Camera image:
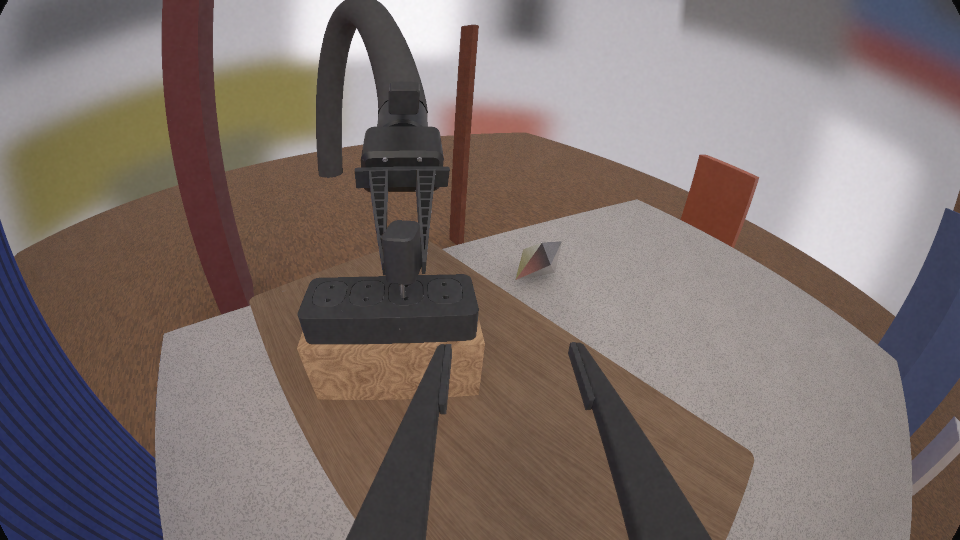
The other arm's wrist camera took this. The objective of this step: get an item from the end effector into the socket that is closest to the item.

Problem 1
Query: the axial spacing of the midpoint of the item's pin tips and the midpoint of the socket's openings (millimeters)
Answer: 5.1 mm
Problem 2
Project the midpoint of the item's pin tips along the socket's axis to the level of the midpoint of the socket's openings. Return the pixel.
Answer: (406, 295)
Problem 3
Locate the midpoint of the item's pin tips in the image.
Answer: (406, 290)
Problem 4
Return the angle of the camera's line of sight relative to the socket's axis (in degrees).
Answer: 54 deg
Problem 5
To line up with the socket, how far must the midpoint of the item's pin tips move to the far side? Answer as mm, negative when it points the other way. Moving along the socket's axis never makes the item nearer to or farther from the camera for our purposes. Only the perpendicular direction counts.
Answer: 5.3
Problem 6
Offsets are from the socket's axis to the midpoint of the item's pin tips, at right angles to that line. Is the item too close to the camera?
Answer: Yes.
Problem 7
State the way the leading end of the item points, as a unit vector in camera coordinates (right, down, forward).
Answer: [-0.05, 0.84, 0.55]
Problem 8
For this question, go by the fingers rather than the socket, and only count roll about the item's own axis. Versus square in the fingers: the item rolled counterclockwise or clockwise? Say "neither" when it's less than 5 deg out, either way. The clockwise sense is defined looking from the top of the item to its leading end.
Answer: clockwise
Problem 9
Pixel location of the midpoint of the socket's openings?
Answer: (405, 291)
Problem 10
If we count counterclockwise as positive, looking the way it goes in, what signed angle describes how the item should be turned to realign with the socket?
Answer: 13°
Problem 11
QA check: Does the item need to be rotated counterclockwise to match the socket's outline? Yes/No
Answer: Yes
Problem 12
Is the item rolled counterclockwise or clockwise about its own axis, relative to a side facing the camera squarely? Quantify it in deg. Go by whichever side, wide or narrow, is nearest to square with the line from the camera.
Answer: clockwise, 18 deg
